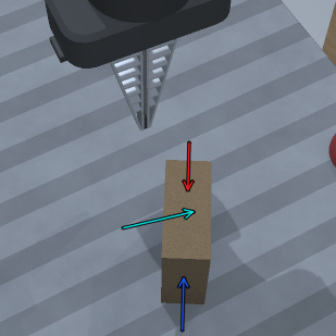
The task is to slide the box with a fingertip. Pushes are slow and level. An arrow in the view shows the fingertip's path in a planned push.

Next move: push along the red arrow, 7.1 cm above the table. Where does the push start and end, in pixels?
From (189, 142) to (187, 189)

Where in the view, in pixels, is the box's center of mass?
(185, 234)

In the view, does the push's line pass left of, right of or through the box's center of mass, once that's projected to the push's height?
Through it

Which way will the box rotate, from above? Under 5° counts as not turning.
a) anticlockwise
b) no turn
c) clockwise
b
